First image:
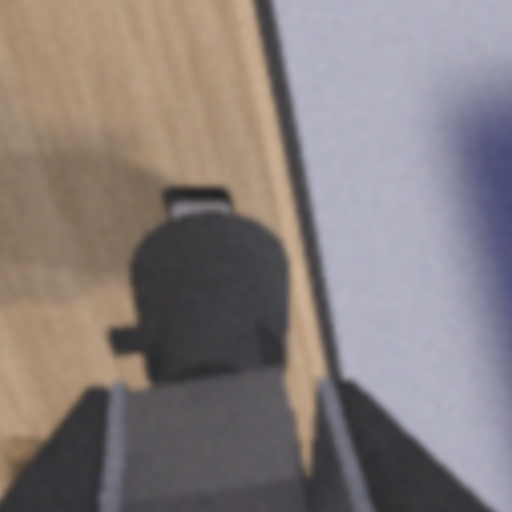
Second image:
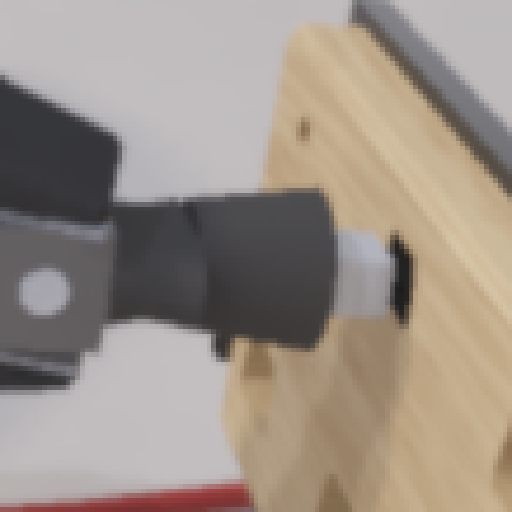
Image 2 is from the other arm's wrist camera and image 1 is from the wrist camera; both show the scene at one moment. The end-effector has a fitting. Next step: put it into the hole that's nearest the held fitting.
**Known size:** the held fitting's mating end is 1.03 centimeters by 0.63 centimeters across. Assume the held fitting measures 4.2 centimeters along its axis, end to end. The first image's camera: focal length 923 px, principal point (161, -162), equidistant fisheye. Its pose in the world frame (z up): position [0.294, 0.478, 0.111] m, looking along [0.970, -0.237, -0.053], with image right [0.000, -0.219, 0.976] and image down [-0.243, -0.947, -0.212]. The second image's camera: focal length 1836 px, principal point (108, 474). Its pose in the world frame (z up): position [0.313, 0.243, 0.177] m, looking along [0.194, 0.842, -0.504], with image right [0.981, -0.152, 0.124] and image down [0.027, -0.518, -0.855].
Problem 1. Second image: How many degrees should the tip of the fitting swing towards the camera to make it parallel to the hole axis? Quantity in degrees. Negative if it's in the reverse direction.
0
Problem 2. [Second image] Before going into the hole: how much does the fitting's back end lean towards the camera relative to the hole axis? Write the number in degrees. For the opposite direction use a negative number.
0
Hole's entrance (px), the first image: (202, 221)
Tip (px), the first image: (207, 233)
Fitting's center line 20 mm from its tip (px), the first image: (215, 359)
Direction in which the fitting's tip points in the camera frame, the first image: [0.00, -0.24, 0.97]
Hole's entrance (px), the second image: (398, 276)
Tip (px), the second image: (377, 272)
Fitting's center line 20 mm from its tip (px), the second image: (193, 263)
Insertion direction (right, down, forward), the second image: [0.98, 0.03, 0.19]
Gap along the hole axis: 2 mm
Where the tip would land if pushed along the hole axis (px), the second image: (399, 273)
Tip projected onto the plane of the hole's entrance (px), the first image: (206, 220)
